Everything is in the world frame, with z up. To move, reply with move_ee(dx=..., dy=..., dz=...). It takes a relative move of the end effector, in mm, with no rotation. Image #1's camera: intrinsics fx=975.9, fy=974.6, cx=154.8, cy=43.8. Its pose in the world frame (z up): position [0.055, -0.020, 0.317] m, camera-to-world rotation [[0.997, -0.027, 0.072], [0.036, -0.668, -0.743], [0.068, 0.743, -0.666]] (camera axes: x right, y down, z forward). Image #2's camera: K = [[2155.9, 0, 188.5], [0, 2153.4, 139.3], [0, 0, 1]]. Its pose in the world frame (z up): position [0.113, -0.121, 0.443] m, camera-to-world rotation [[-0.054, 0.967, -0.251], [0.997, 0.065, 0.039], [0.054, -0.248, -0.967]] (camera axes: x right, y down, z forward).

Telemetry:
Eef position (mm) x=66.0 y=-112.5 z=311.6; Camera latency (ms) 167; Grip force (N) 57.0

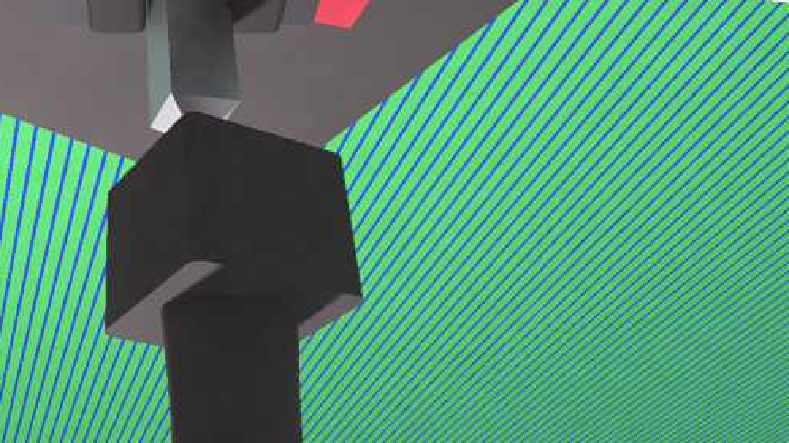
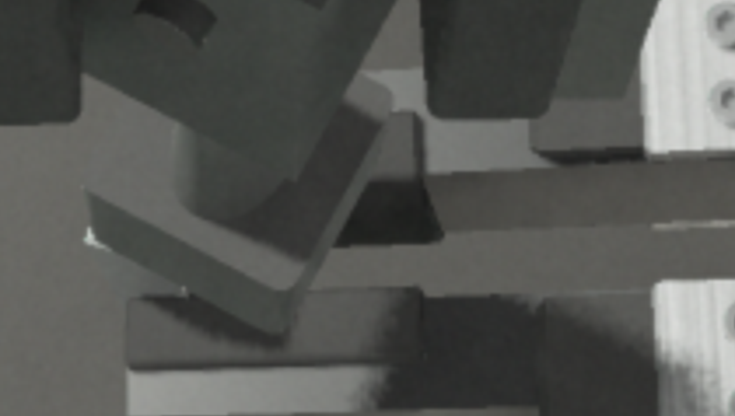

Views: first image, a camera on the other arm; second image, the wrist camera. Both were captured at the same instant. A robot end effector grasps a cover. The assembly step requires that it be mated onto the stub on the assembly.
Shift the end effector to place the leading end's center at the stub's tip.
move_ee(dx=-1.2, dy=-8.0, dz=-12.7)
